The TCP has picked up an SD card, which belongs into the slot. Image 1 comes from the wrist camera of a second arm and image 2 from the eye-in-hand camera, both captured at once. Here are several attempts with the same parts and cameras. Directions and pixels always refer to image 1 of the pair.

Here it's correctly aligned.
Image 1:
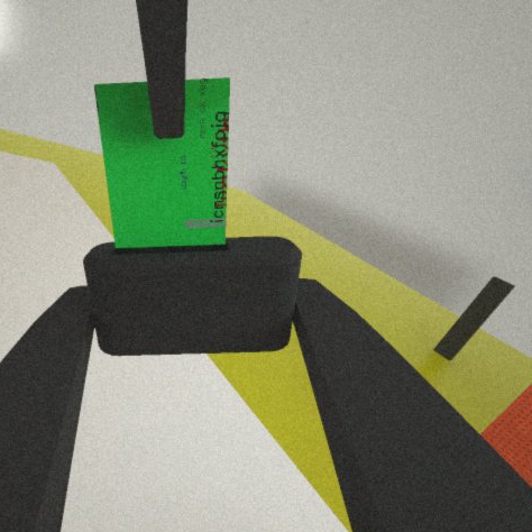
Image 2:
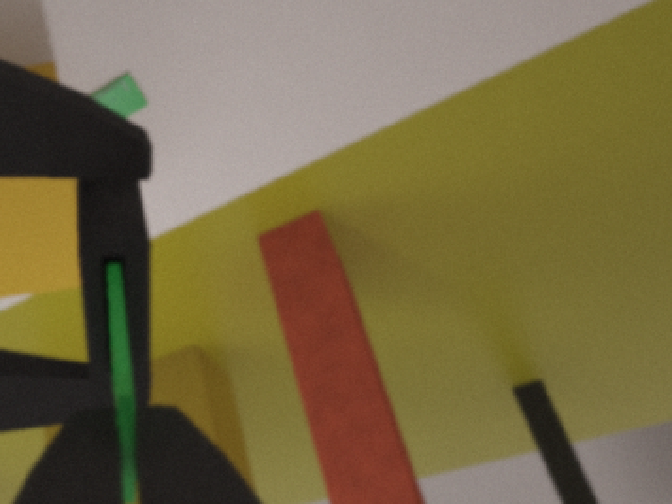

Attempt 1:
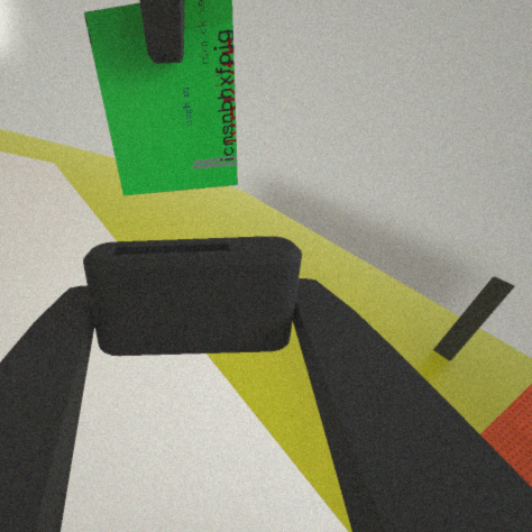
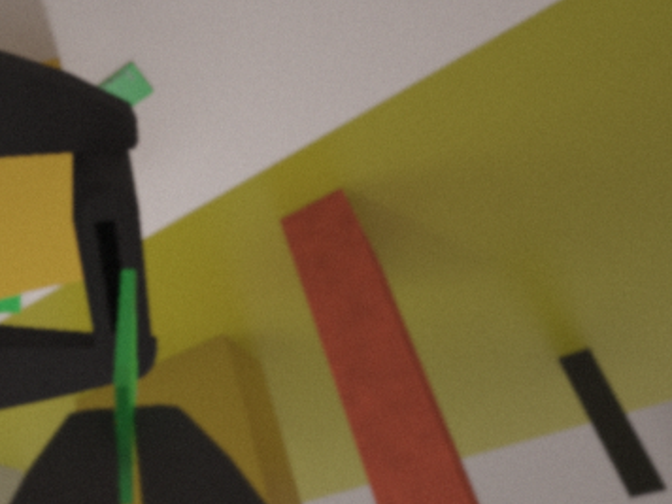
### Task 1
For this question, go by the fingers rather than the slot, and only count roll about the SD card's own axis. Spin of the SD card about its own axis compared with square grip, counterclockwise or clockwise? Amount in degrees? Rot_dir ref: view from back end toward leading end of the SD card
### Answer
clockwise, 0.2 degrees

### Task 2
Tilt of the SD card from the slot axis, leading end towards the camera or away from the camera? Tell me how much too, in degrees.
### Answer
away, 4.9 degrees

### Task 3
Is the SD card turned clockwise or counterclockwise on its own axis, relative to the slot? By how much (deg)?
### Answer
clockwise, 4.6 degrees

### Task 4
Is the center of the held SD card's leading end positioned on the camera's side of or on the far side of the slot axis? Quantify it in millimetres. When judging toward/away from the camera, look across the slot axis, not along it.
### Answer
far side, 2.2 mm
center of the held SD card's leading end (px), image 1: (179, 189)
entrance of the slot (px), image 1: (170, 248)
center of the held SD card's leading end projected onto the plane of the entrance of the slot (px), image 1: (181, 244)
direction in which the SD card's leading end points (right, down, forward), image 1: [0.13, 0.83, 0.55]

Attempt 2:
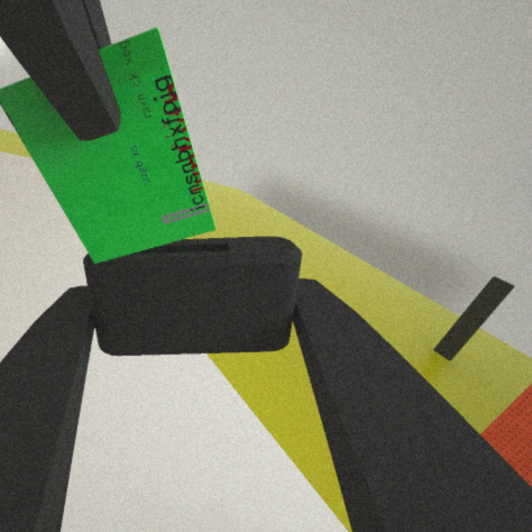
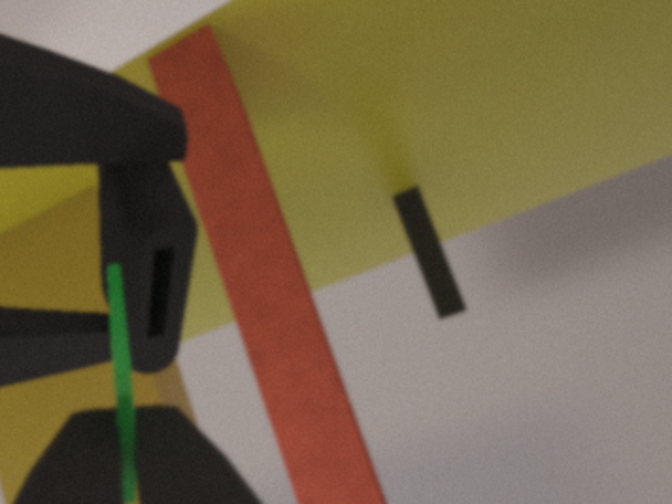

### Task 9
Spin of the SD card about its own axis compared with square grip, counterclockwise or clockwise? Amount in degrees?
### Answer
0.0 degrees

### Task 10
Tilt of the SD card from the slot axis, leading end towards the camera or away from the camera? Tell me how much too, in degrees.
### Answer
away, 10.7 degrees

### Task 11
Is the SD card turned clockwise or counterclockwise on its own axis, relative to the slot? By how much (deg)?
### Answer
0.0 degrees

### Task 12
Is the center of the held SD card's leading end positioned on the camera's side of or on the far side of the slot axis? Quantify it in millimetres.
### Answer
camera's side, 10.1 mm
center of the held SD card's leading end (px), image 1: (153, 244)
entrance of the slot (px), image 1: (170, 248)
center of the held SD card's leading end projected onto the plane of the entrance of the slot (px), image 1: (155, 271)
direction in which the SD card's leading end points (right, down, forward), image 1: [0.30, 0.73, 0.61]

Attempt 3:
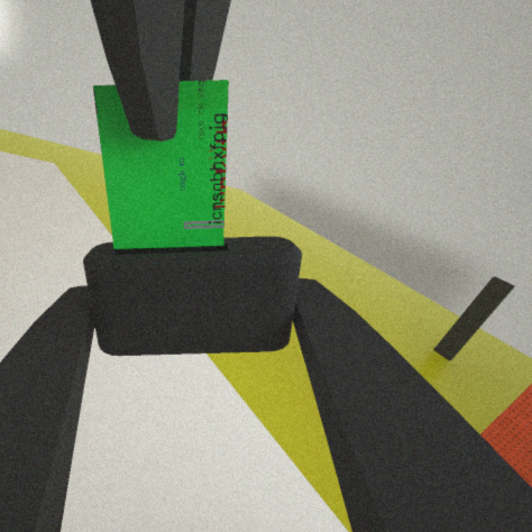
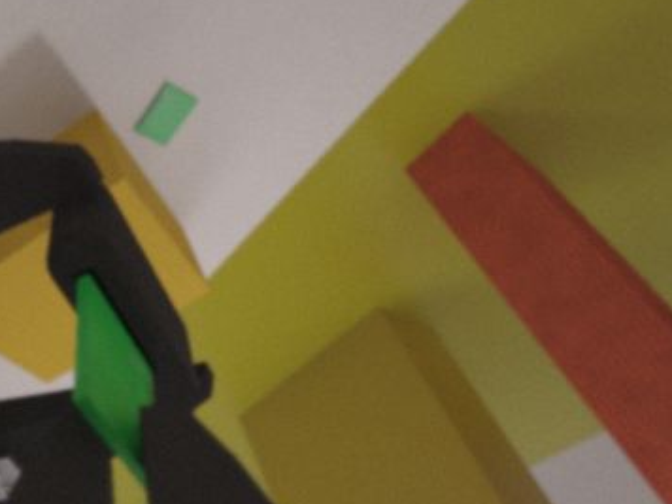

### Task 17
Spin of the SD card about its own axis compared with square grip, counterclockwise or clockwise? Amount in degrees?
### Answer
counterclockwise, 26.0 degrees

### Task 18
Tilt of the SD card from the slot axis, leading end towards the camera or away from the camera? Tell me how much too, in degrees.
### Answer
towards, 0.1 degrees

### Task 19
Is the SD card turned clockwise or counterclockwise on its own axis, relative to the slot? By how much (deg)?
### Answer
0.0 degrees

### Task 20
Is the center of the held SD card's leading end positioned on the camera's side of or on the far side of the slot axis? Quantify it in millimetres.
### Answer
0.0 mm
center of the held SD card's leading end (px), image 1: (168, 245)
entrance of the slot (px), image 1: (170, 248)
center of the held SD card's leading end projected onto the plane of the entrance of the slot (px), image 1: (168, 248)
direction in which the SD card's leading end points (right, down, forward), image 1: [0.04, 0.88, 0.47]

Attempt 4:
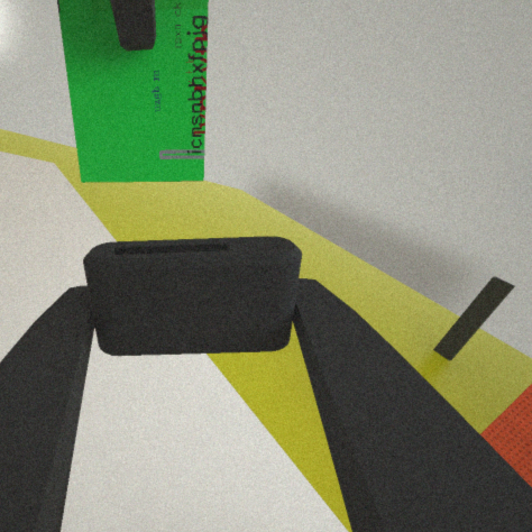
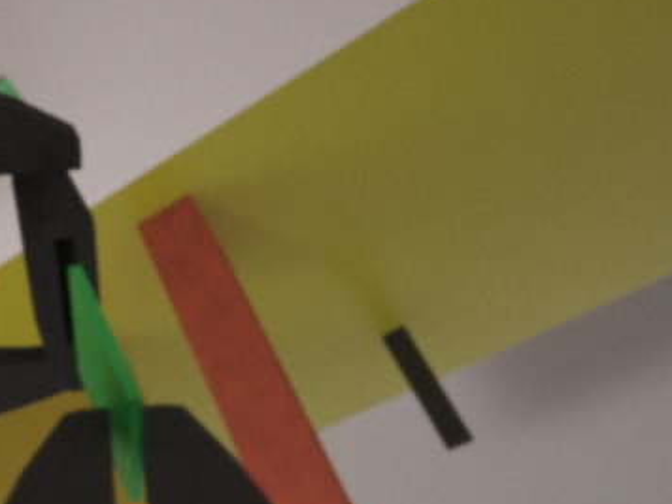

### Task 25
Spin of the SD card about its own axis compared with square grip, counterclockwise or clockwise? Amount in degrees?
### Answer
clockwise, 0.5 degrees

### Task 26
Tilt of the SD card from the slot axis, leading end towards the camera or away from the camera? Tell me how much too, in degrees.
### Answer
towards, 1.0 degrees

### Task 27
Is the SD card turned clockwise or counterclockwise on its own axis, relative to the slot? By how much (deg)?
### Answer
clockwise, 0.2 degrees

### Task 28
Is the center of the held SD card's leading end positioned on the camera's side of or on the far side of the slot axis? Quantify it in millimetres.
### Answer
camera's side, 1.1 mm
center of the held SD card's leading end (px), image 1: (142, 180)
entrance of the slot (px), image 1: (170, 248)
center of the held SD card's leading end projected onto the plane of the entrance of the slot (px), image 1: (148, 252)
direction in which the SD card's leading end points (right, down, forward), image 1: [0.01, 0.89, 0.46]

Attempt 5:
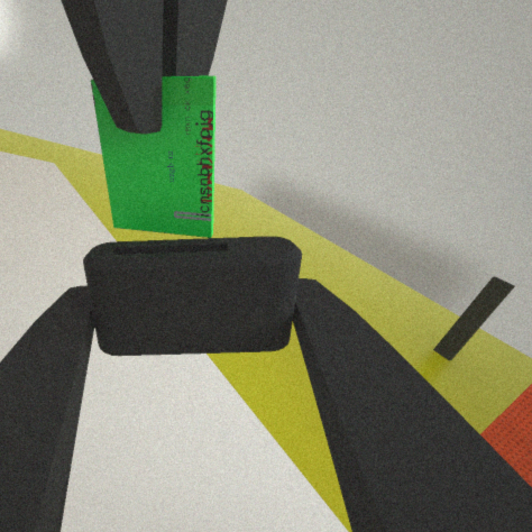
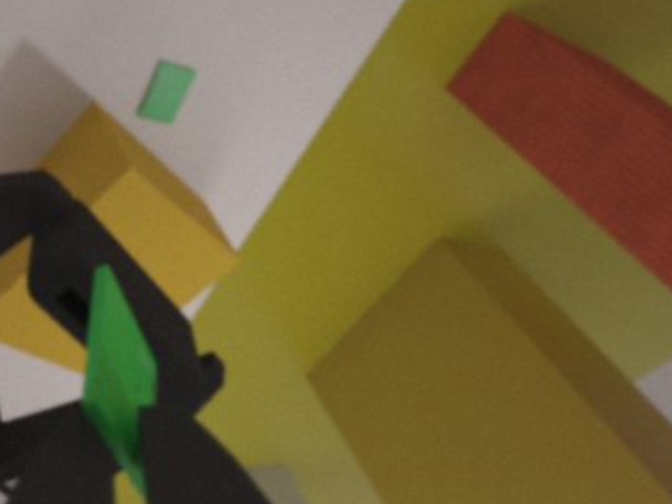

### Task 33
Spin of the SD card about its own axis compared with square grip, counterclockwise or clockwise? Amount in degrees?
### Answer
counterclockwise, 20.2 degrees

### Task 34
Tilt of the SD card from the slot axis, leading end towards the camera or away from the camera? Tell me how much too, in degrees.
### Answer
away, 5.7 degrees

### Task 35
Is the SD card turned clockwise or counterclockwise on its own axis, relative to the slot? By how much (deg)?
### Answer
clockwise, 16.8 degrees

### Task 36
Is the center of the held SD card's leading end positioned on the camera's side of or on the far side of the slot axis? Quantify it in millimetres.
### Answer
far side, 6.3 mm
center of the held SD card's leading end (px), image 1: (162, 231)
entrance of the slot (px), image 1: (170, 248)
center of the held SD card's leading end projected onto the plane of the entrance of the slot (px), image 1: (162, 237)
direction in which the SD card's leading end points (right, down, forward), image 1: [0.05, 0.83, 0.56]
